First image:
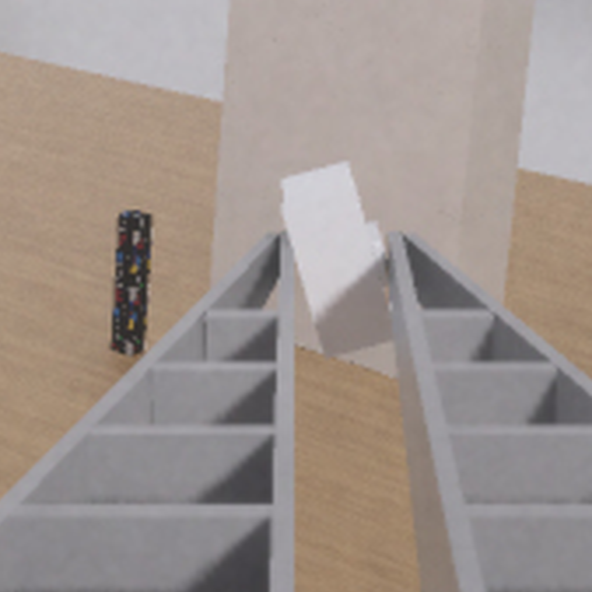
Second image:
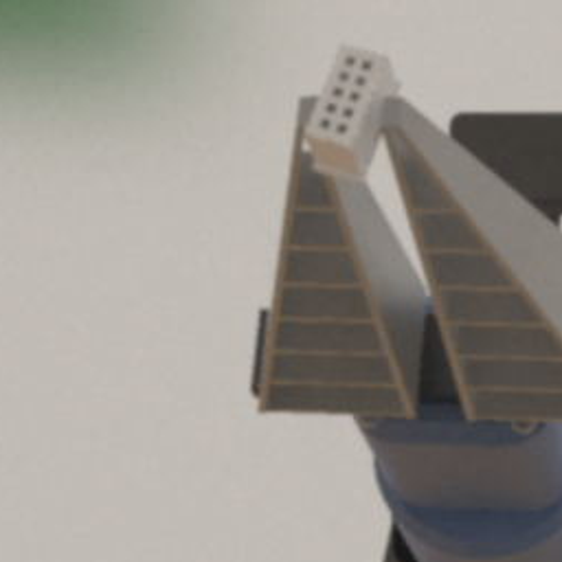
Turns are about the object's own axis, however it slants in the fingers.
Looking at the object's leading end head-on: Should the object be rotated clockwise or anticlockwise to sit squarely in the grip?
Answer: anticlockwise

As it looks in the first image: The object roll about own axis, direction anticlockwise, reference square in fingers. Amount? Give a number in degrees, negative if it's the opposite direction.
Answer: 15

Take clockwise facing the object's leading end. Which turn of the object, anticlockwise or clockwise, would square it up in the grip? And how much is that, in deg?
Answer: 15° anticlockwise
